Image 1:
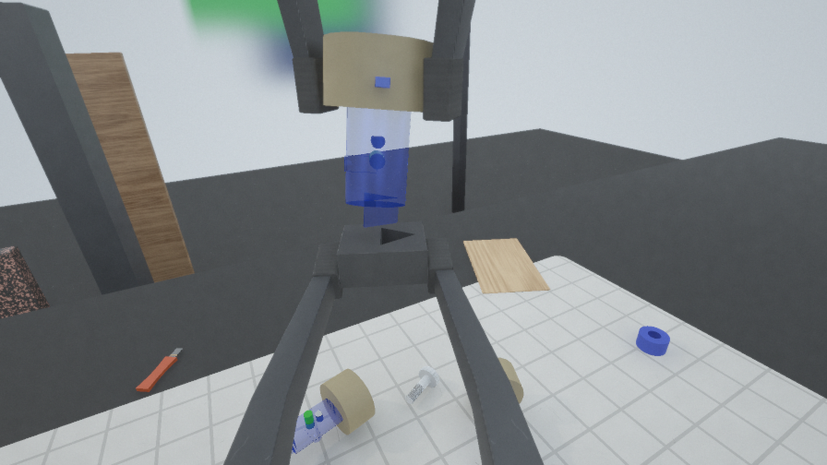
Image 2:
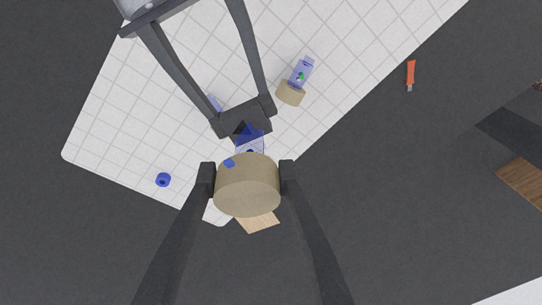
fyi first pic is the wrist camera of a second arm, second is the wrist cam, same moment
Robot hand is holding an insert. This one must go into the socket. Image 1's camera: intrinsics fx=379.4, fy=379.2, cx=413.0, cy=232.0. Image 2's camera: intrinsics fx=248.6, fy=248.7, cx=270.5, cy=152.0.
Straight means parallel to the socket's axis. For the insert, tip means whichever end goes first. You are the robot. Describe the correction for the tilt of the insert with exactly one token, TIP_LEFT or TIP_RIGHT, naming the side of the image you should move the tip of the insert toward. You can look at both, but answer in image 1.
TIP_RIGHT
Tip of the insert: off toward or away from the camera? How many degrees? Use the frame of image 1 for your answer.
Toward, 6°
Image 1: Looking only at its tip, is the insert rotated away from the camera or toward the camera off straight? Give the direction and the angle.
Toward the camera, 6°
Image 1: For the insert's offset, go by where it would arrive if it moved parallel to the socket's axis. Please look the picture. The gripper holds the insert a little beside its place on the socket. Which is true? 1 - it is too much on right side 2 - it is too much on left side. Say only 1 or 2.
2
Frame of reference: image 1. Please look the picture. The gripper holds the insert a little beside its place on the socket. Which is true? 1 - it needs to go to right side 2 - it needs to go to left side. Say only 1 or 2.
1
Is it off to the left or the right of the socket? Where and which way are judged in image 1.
left
